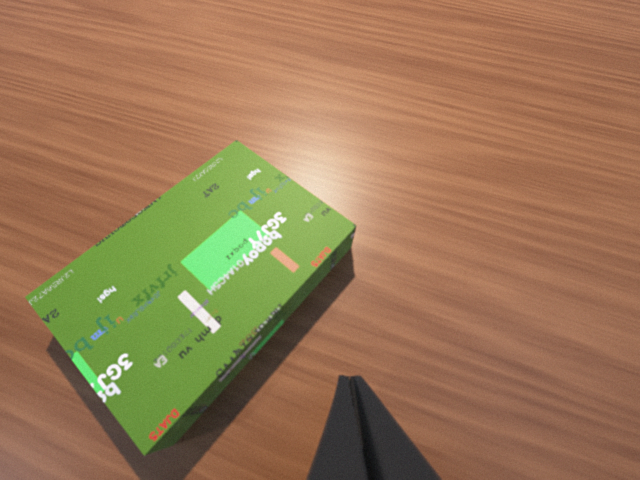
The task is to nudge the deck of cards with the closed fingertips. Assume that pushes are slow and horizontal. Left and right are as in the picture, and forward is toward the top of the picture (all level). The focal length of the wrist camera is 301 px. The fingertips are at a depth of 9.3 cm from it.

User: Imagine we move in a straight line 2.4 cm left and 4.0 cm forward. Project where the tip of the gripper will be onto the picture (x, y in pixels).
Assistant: (277, 269)

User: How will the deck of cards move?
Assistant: It slides, and turns counterclockwise by about 15° (seen from above).

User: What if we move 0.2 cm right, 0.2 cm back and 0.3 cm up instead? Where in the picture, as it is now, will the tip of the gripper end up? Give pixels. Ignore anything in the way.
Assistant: (355, 396)

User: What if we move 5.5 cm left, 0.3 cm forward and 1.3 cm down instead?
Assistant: (187, 380)

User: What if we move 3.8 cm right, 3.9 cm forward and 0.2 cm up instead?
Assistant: (450, 269)

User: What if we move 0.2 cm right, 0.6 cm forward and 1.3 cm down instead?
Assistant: (350, 372)
